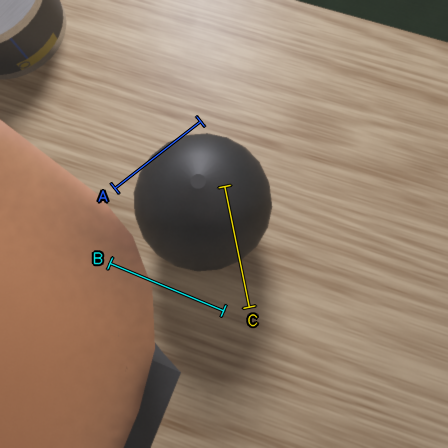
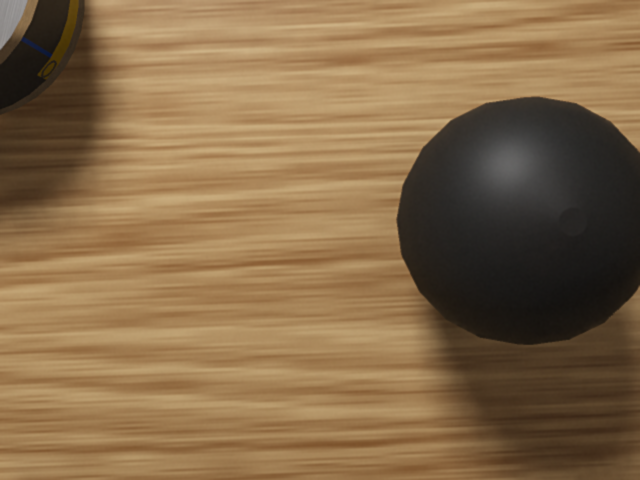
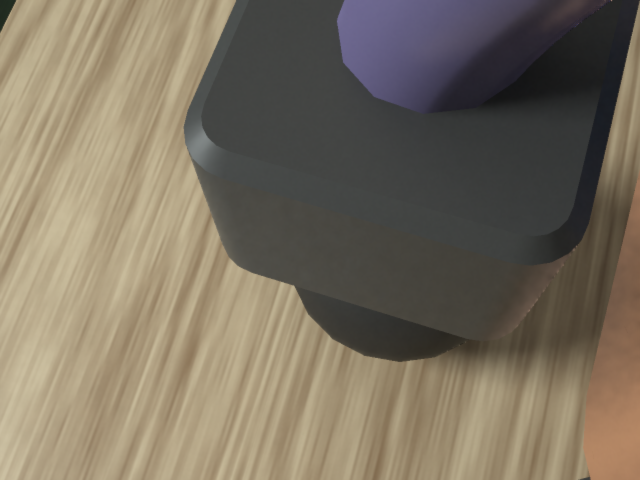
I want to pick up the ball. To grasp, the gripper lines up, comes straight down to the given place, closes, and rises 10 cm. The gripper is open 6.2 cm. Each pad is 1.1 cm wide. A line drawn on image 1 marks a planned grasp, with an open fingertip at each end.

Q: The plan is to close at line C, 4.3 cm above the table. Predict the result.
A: A finger hits the ball on the way in.
